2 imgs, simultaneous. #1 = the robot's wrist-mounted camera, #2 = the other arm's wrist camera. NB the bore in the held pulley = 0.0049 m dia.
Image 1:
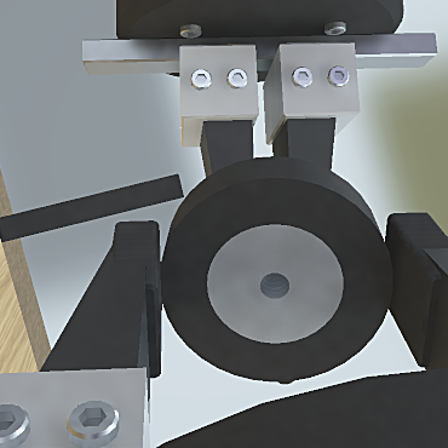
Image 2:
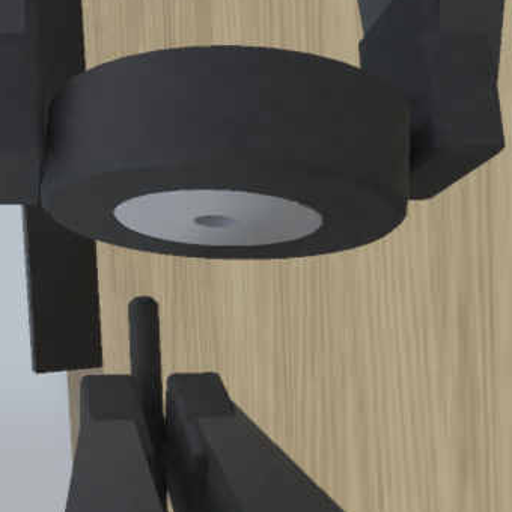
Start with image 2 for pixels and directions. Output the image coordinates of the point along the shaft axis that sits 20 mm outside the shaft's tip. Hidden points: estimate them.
(137, 166)
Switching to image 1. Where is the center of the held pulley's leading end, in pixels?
(272, 255)
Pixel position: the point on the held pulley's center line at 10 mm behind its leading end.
(274, 283)
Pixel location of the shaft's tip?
(286, 379)
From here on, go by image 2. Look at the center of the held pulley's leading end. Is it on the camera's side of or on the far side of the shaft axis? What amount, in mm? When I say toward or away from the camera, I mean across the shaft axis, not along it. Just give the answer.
camera's side, 29.1 mm
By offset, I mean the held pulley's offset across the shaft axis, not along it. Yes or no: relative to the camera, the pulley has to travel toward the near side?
No
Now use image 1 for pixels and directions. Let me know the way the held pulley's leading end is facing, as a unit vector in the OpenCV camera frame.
[0.07, -0.34, 0.94]
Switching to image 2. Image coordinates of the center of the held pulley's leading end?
(216, 221)
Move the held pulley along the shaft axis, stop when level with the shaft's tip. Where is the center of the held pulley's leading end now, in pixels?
(217, 241)
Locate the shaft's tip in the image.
(142, 297)
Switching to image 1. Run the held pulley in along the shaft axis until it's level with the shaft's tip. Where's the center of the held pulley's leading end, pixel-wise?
(270, 248)
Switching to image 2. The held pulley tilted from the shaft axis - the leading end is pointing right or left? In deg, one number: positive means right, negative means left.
-7
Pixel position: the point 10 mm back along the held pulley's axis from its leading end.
(221, 134)
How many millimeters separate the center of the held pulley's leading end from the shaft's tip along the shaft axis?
2.3 mm
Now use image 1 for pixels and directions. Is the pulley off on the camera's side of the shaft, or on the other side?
the camera's side
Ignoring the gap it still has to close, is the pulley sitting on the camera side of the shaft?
Yes
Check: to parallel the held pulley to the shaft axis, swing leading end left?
yes
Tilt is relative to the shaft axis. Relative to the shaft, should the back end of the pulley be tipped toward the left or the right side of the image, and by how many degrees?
Toward the right side, 6 degrees
